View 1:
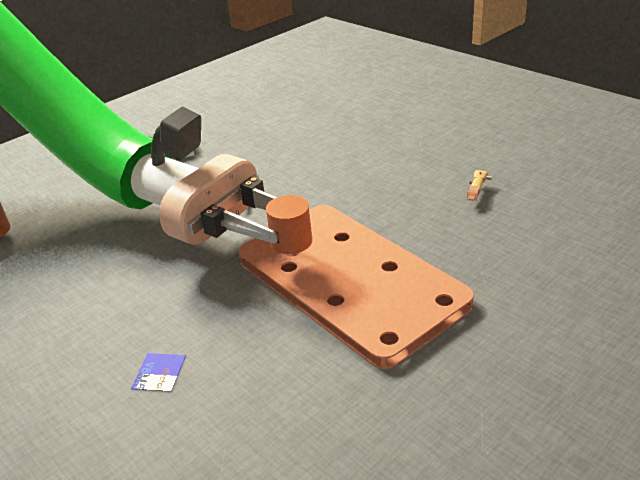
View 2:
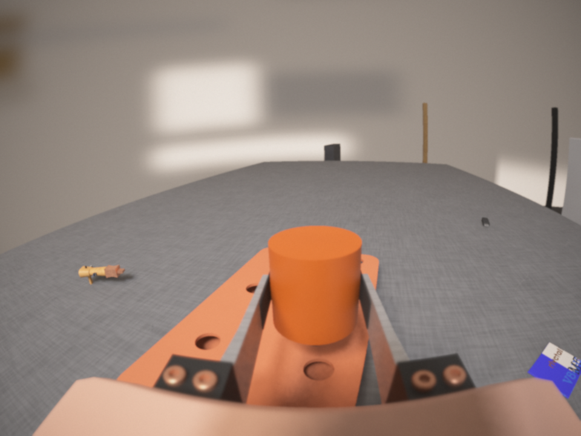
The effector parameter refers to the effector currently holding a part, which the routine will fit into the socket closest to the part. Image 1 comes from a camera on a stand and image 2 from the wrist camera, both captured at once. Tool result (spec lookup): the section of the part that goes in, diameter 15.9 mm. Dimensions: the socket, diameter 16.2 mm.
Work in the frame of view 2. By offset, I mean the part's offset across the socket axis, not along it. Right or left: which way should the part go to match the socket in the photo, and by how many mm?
Right, 2.1 mm

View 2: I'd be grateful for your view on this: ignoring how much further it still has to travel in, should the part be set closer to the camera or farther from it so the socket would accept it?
closer
